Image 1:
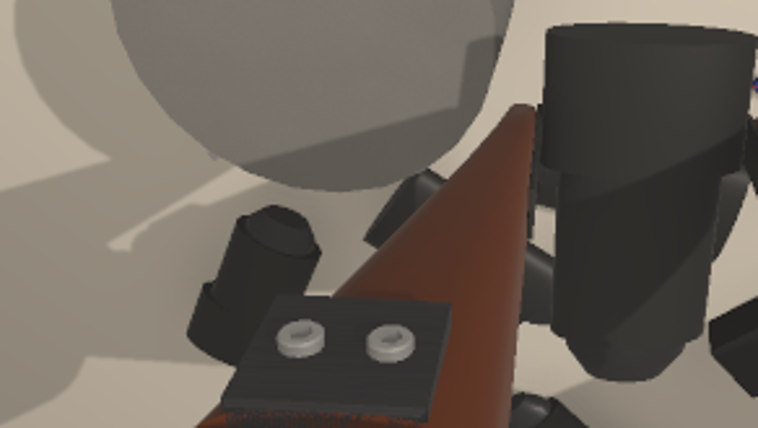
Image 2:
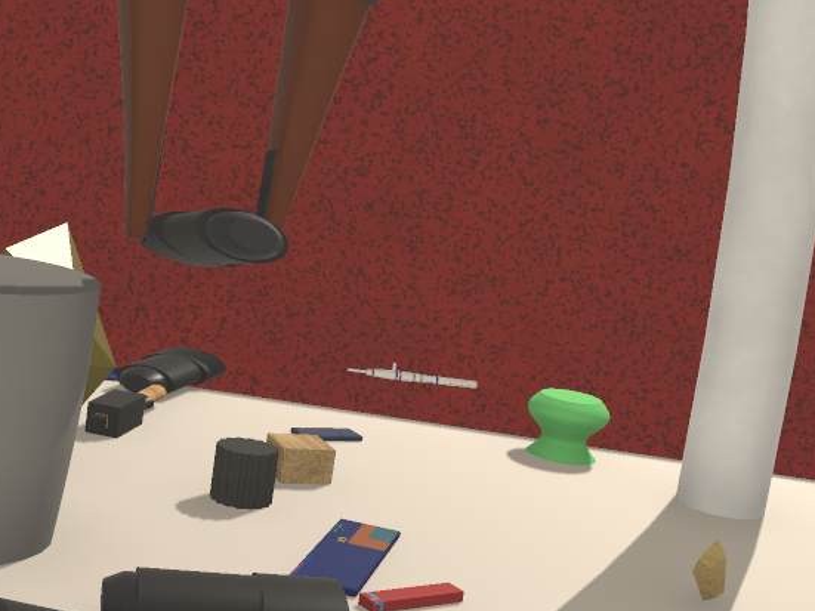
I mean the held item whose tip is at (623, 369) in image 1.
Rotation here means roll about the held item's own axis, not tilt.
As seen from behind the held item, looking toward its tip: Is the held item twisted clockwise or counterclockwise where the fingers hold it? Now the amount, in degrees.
Counterclockwise, 5 degrees
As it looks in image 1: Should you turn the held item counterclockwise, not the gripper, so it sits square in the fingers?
No
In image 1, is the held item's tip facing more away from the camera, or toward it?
Away
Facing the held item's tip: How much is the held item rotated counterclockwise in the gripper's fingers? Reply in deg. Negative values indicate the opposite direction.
-5
